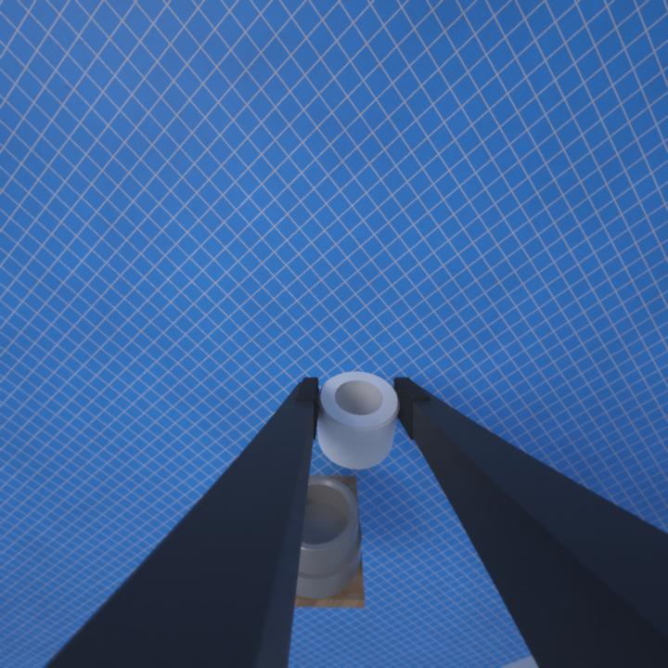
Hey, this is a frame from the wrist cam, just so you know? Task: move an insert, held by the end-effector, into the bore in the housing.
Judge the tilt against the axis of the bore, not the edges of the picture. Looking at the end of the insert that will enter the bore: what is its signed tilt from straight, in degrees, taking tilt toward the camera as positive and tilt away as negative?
-12°
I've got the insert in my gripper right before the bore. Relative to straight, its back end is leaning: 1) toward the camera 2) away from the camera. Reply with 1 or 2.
1
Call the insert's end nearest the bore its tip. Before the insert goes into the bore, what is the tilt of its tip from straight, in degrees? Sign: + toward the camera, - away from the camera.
-12°
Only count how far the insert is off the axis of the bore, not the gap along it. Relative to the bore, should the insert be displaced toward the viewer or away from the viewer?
Away from the viewer
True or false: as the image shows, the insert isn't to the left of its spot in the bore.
True
